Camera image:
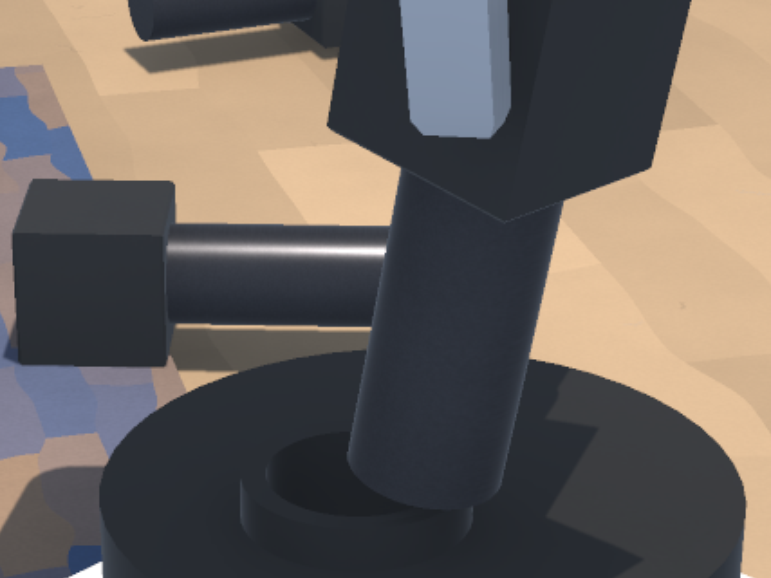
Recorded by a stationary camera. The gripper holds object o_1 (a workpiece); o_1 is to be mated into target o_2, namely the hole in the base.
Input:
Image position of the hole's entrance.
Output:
(356,472)
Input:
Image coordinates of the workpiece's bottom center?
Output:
(424,466)
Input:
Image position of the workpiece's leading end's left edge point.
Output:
(347,455)
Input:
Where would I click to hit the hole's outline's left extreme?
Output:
(265,471)
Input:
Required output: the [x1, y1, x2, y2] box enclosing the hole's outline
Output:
[266, 431, 447, 516]
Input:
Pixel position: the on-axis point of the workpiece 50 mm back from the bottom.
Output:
(511,41)
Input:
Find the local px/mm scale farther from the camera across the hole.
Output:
4.2
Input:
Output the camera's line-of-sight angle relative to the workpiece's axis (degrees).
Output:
59°
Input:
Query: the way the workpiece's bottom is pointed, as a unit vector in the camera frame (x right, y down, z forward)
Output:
[-0.16, 0.84, 0.51]
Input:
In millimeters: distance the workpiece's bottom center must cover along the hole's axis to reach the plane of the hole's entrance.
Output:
2.5 mm
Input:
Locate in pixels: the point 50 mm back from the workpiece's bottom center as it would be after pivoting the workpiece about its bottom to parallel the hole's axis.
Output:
(433,24)
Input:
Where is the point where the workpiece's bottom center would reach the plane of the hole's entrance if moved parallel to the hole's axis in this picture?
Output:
(424,486)
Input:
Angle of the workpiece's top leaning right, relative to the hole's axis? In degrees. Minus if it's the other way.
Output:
9
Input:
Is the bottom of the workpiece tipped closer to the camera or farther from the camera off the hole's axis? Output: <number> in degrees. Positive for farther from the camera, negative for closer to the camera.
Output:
4
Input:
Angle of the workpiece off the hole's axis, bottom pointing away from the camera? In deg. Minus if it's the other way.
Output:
4
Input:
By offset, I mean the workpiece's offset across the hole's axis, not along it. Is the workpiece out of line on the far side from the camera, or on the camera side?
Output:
On the camera side, 3.0 mm.
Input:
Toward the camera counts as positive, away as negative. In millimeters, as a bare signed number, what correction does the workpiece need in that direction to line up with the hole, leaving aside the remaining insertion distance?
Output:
-3.0
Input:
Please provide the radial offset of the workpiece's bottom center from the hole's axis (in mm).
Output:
8.0 mm
